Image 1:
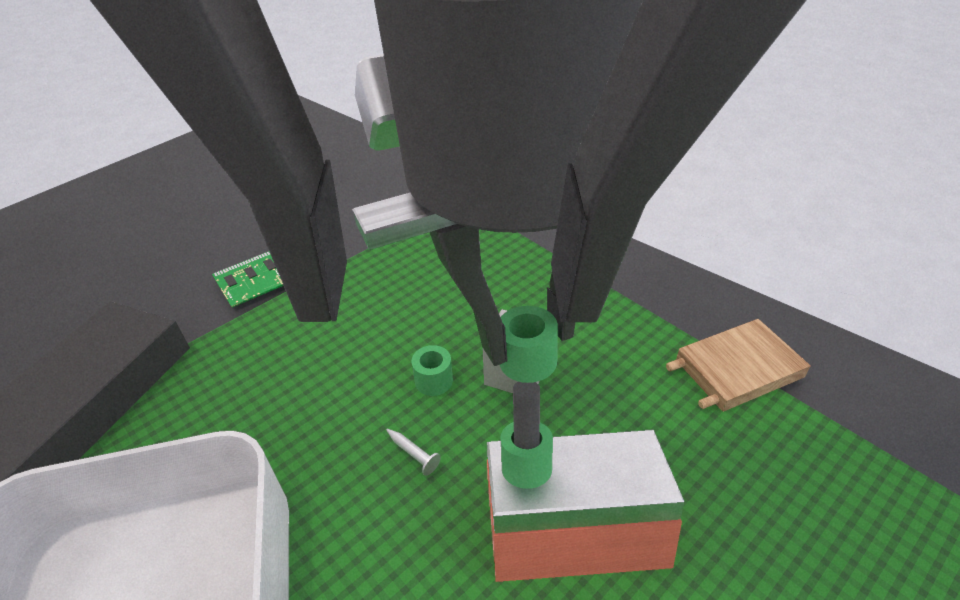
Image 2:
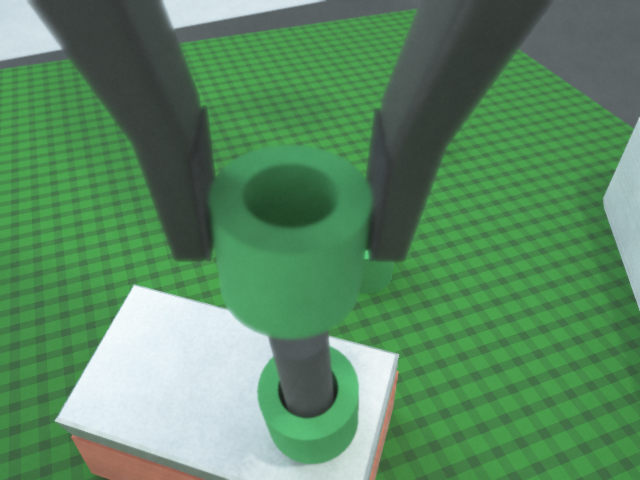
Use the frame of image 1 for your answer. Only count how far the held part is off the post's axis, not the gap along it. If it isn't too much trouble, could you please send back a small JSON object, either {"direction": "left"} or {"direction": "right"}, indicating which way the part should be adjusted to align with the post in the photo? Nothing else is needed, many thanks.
{"direction": "left"}

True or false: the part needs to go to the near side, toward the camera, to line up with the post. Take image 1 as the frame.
False

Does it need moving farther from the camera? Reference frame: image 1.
Yes.

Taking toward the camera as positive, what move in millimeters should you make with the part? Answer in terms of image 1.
-1 mm

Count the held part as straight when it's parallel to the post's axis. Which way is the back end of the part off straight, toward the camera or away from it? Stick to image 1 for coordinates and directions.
Toward the camera, by 9.2°.

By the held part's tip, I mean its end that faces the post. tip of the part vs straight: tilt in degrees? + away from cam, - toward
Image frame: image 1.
+9.2°
